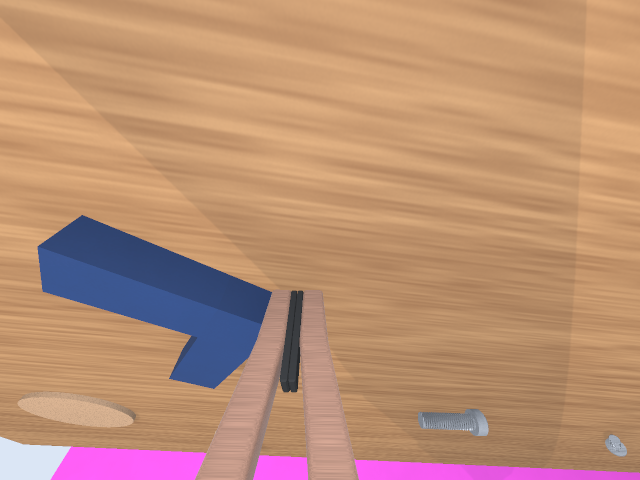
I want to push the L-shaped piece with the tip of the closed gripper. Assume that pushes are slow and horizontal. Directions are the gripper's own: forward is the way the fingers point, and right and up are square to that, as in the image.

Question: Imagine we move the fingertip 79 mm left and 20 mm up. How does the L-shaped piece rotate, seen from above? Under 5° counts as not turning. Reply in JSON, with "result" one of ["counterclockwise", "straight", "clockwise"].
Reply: {"result": "counterclockwise"}
